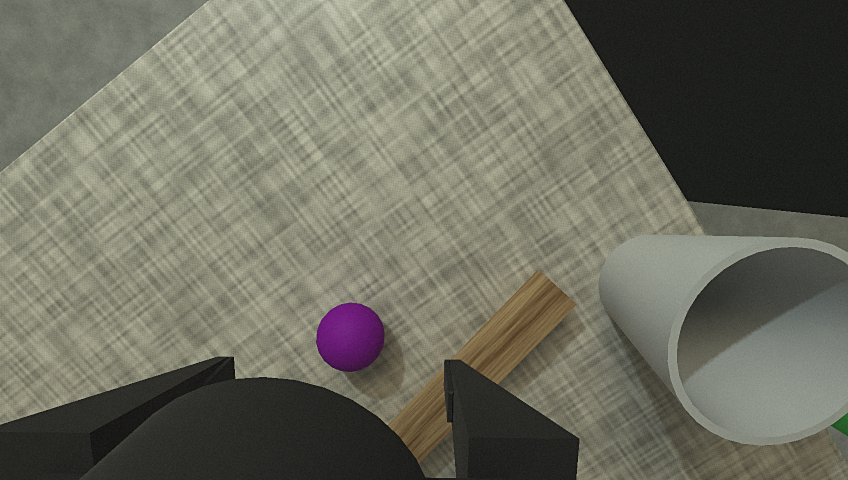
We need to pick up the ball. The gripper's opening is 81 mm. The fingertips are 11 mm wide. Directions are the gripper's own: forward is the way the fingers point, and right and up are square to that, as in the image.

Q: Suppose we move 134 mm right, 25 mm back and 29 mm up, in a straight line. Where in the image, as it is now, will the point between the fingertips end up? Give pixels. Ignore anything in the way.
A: (741, 328)

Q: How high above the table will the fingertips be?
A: 115 mm

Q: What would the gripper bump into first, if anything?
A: Nothing

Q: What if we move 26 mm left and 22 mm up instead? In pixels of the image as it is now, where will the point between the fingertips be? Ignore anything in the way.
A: (270, 316)

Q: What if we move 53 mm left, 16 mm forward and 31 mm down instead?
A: (227, 417)

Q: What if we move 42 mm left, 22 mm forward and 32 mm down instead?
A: (257, 412)

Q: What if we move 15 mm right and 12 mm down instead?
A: (378, 400)
